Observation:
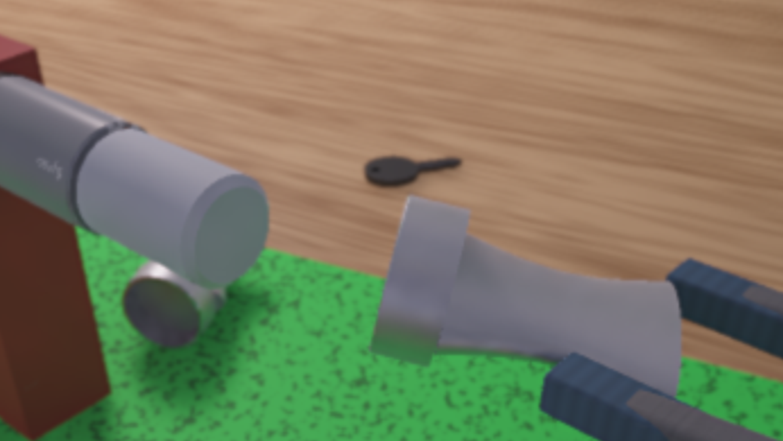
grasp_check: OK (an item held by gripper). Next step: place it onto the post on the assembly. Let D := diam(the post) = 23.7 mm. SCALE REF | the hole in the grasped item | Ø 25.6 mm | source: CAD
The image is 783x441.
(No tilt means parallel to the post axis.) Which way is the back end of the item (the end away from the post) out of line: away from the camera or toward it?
Away from the camera
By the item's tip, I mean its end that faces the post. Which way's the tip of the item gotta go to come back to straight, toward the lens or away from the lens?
Away
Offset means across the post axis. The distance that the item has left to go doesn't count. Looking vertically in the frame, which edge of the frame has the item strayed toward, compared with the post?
The top edge
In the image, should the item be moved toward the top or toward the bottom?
Bottom
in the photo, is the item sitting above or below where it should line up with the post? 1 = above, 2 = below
1
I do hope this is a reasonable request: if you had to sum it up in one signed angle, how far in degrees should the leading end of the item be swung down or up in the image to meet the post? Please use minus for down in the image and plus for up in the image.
+10°
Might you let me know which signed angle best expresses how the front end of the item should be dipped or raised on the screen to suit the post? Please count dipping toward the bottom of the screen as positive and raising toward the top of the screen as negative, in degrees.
-10°
